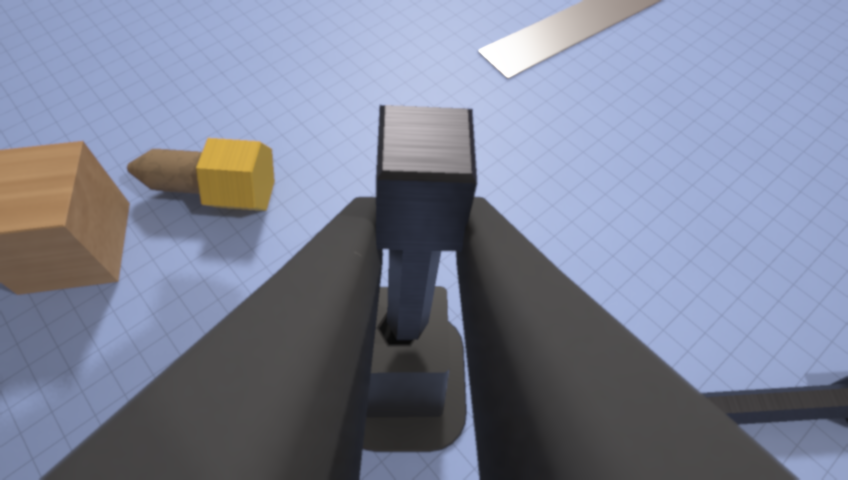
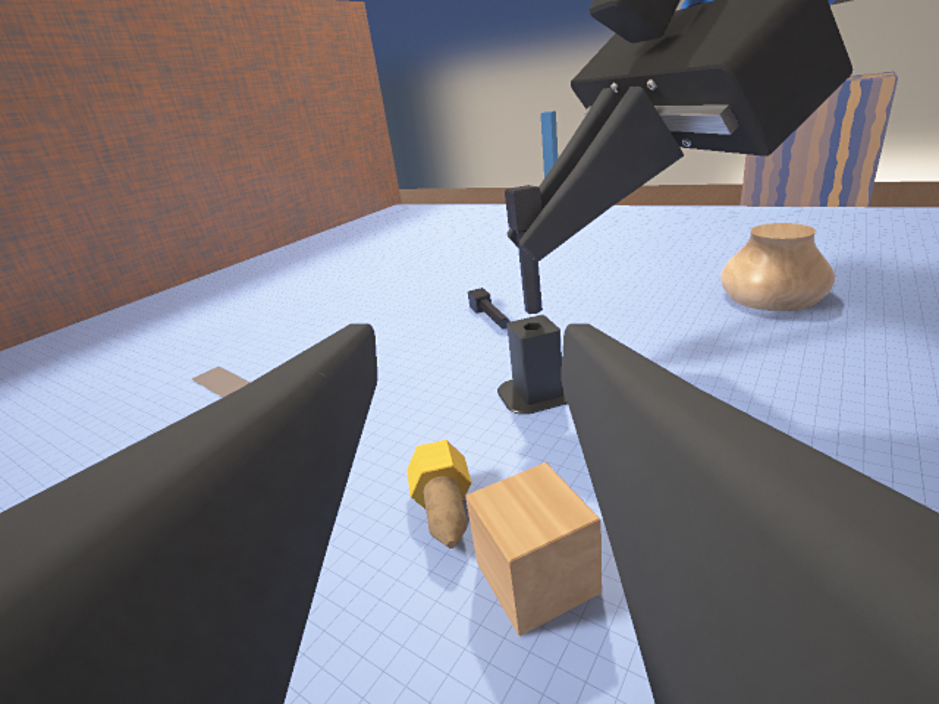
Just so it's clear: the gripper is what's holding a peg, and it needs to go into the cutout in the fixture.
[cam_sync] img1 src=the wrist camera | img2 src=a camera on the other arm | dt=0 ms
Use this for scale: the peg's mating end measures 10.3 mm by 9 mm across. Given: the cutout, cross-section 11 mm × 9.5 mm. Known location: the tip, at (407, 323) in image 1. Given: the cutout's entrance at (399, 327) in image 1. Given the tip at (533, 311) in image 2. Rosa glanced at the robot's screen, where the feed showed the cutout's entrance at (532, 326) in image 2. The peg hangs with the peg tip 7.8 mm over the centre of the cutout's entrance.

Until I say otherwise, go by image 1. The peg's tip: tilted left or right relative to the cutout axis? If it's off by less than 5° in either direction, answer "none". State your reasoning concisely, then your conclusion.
Tip at (407, 323)
50 mm back along its center line: (419, 210)
If it were straight, that would be at (402, 210)
The difference has a component of 16.6 px right
At about 5.72 px/mm, that's 16.6 / 5.72 = 2.9 mm
Its tail end leans asin(2.9 / 50) = 3° that way, so its tip points left
=> none

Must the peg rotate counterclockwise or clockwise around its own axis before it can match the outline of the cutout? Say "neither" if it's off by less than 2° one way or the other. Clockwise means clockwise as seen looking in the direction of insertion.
neither

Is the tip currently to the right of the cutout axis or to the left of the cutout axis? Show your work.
Tip at (407, 323), cutout at (399, 327)
Gap along the axis ≈ 7.8 mm
Pushed straight in, it lands at (408, 335)
Its miss has a component of 8.2 px right
Scale that way ≈ 3.83 px/mm
Offset = 8.2 / 3.83 = 2.1 mm
=> right

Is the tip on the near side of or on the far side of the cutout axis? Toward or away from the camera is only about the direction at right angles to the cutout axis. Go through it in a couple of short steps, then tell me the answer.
Image 1: tip at (407, 323), cutout at (399, 327)
Image 2: tip at (533, 311), cutout at (532, 326)
Let g be the gap along the axis, d the offset away from image 1's camera, and s the offset to the right in image 1
s ≈ 2.1 mm
In image 1 it looks 0.8 mm out along the axis: 0.38 g + 0.92 d - 0.02 s = 0.8
In image 2 it looks 8.3 mm out along the axis: 0.91 g - 0.17 d + 0.39 s = 8.3
Solving: g = 7.8 mm, d = -2.3 mm
=> near side

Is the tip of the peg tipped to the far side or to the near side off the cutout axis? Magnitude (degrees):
0°

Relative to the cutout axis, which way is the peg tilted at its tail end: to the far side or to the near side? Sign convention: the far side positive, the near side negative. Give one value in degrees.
0
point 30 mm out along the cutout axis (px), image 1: (395, 274)
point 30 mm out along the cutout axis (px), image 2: (528, 277)
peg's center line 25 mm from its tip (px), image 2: (529, 269)
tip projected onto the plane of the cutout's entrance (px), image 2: (534, 324)
